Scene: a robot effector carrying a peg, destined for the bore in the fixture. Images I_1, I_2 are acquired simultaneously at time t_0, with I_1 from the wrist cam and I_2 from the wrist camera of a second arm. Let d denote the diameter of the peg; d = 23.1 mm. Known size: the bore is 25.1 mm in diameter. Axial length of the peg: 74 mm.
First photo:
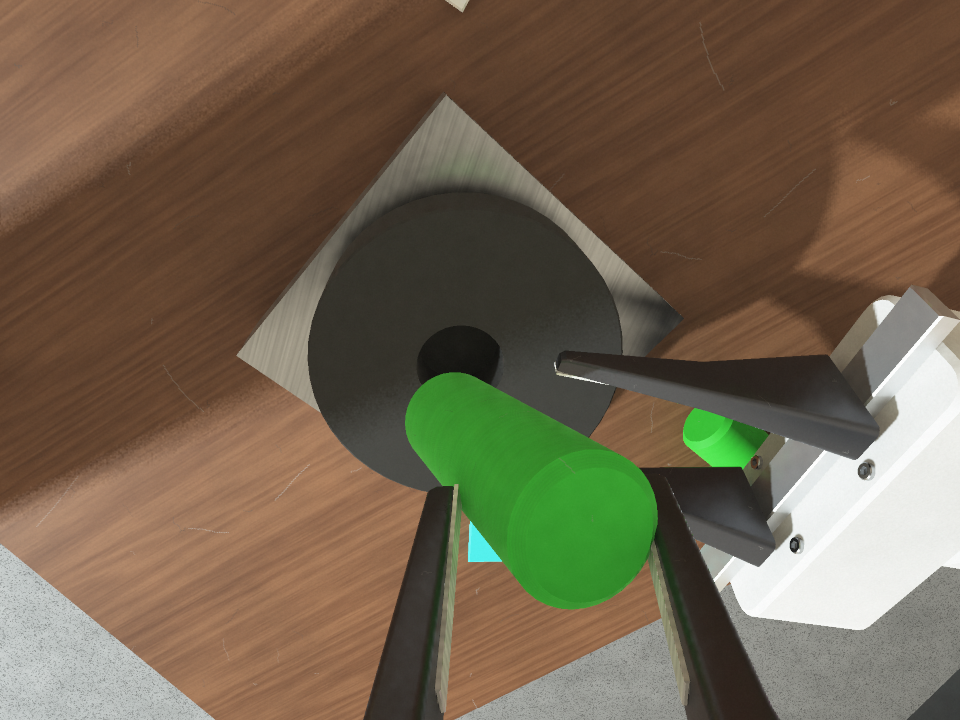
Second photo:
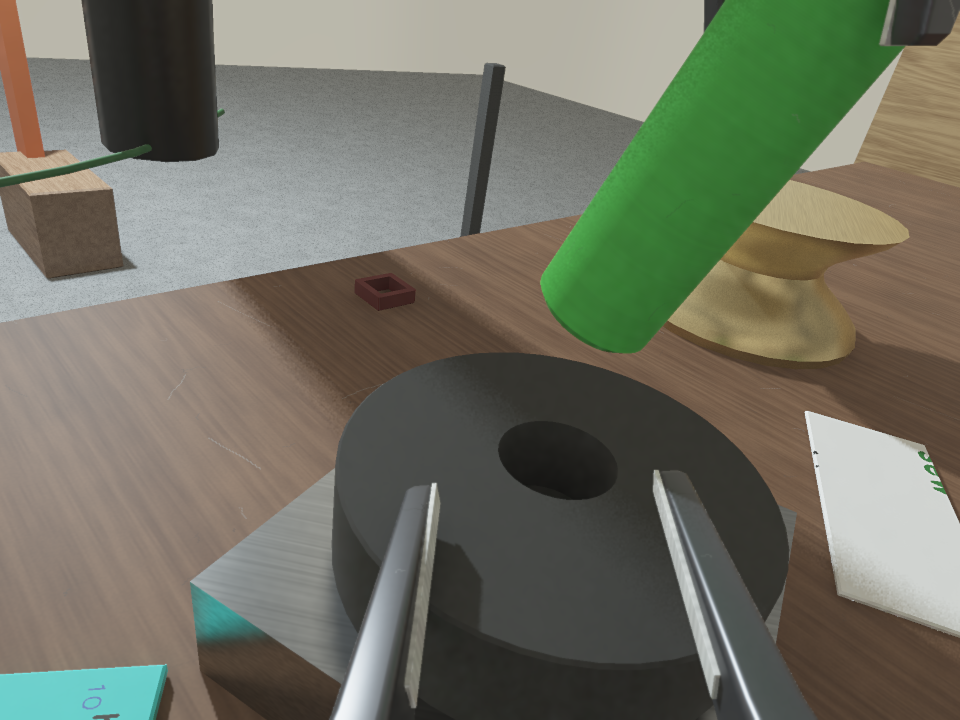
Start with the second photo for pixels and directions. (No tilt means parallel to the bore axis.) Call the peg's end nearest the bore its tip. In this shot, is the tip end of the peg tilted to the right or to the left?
It's tilted to the left.

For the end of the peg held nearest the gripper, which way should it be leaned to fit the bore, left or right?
left

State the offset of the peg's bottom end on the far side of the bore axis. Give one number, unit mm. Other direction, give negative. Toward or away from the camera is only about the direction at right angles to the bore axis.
4

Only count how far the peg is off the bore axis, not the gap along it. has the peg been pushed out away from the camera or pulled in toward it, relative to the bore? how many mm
pushed out away from the camera, 4 mm

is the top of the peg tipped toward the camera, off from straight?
yes

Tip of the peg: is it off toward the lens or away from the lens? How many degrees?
Away from the lens, 5.0°
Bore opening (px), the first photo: x=460, y=366
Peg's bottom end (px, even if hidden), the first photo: x=450, y=418
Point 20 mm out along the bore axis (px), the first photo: x=464, y=399
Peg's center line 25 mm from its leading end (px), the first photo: x=482, y=444
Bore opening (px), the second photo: x=558, y=457
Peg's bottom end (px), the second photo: x=588, y=315
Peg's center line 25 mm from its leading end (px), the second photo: x=671, y=207
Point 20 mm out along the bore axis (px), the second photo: x=579, y=376
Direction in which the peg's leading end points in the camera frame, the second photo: [-0.45, 0.67, 0.59]
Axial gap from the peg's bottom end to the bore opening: 31 mm
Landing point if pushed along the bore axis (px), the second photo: x=554, y=445
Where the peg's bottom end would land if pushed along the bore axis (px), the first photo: x=446, y=364

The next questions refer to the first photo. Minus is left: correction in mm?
4 mm

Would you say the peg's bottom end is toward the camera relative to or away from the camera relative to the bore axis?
Toward

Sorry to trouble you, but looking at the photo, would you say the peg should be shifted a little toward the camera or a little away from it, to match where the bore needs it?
away
